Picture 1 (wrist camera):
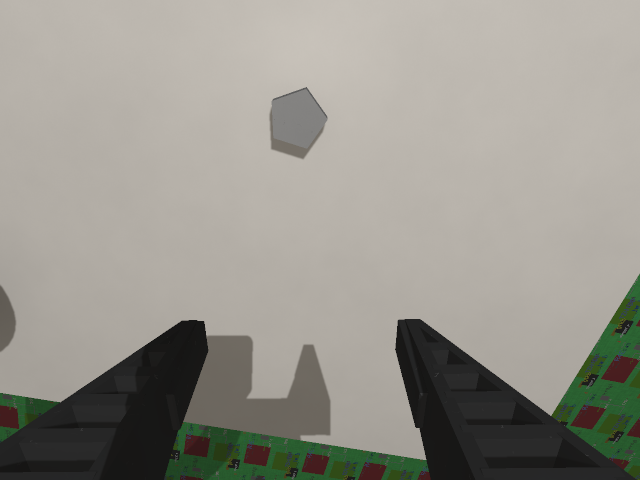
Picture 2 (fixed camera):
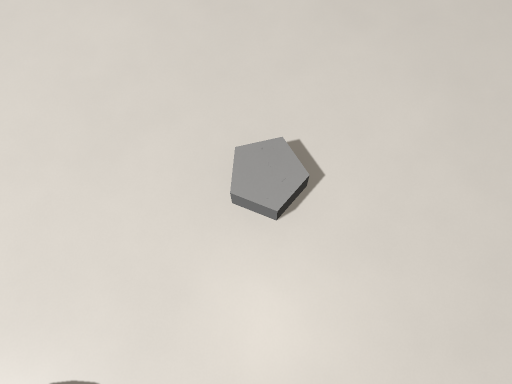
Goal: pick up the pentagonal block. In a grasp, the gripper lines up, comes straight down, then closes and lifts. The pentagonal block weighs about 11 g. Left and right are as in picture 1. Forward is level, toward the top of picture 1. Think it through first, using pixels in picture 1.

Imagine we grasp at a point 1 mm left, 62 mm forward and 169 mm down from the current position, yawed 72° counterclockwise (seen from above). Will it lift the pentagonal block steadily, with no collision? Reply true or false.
Open fingertips: (293, 135) and (321, 36)
Their height above the table: 3 mm
Way in: a finger hits the pentagonal block at (300, 144).
Answer: false
